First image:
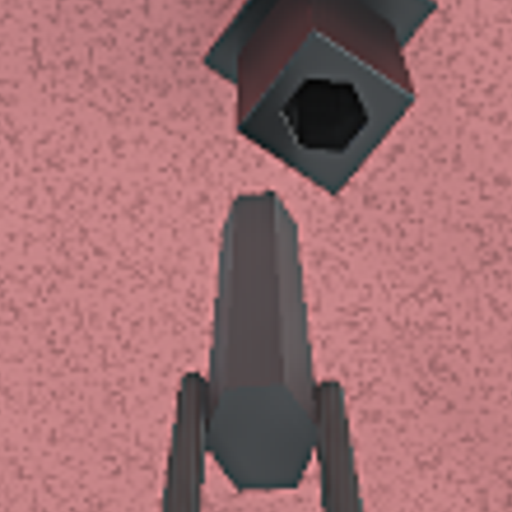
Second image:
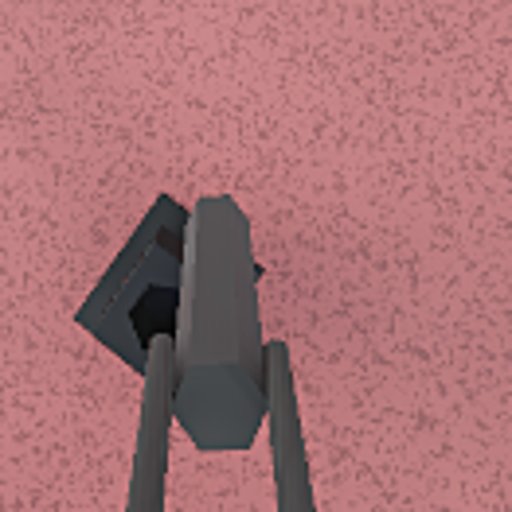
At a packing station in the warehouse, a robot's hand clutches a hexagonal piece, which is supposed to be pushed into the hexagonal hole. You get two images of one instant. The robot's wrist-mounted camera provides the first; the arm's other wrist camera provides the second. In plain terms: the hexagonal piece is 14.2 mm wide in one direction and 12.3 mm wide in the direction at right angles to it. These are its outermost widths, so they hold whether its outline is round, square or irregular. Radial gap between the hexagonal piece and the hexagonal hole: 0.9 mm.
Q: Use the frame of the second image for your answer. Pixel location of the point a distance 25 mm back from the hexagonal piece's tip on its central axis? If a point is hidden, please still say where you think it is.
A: (217, 263)
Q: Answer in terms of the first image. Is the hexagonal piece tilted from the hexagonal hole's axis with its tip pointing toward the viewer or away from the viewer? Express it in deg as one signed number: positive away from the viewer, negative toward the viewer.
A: 13
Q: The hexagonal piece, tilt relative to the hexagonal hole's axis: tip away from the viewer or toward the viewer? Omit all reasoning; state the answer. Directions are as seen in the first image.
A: away
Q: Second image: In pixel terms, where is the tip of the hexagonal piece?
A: (217, 222)
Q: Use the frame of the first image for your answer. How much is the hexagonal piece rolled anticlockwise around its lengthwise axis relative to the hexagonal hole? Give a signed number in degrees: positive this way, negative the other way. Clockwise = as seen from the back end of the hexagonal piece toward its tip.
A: 12
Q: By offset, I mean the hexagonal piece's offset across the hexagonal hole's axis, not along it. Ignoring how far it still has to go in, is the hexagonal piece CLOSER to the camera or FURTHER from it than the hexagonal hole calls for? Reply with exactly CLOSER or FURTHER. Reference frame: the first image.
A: FURTHER
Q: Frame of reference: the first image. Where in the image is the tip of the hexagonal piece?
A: (259, 224)
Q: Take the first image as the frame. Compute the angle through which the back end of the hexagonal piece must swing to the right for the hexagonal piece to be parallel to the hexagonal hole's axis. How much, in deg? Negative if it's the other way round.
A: -1
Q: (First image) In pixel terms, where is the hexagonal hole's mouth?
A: (324, 116)
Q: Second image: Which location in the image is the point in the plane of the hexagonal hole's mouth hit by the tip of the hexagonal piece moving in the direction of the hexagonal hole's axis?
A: (217, 221)
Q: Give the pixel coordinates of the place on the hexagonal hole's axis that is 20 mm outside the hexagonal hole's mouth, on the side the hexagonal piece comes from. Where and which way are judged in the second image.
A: (158, 338)
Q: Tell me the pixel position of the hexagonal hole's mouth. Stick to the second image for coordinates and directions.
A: (163, 319)
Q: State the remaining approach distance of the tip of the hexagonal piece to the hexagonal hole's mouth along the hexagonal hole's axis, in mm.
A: 2 mm
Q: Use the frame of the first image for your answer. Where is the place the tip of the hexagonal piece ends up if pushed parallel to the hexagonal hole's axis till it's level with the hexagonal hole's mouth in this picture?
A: (259, 218)
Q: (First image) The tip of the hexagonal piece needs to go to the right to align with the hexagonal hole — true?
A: yes
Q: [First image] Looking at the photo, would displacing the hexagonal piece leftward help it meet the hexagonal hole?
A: No
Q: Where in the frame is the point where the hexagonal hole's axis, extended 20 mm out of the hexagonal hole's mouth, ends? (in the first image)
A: (331, 168)
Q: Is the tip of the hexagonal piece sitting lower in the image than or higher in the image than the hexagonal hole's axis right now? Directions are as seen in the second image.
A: higher
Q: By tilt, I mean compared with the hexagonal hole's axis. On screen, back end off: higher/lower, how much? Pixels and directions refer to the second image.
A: Lower, 13°
